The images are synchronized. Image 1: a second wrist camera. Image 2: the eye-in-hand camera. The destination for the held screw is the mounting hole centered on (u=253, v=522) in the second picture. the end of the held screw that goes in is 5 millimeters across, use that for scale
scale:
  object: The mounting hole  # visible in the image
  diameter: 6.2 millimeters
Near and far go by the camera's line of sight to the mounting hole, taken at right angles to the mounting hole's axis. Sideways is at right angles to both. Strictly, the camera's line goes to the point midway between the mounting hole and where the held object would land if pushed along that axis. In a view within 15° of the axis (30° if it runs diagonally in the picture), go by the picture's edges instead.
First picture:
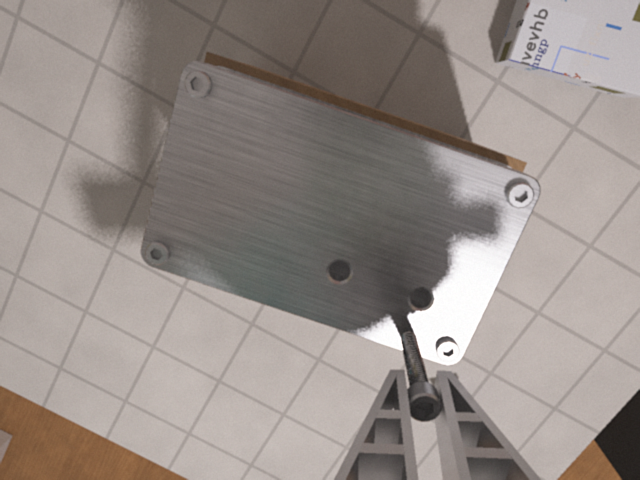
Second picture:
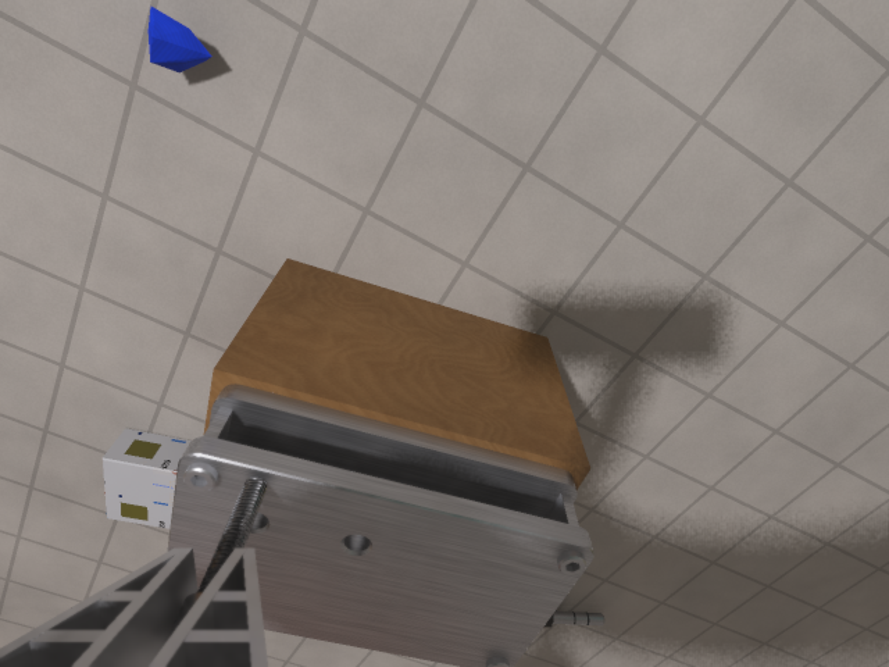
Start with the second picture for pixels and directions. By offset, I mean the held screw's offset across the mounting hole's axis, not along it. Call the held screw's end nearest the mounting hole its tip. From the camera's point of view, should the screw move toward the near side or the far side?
Toward the far side.
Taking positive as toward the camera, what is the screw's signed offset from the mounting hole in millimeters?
+12 mm
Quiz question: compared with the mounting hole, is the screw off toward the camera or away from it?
Toward it
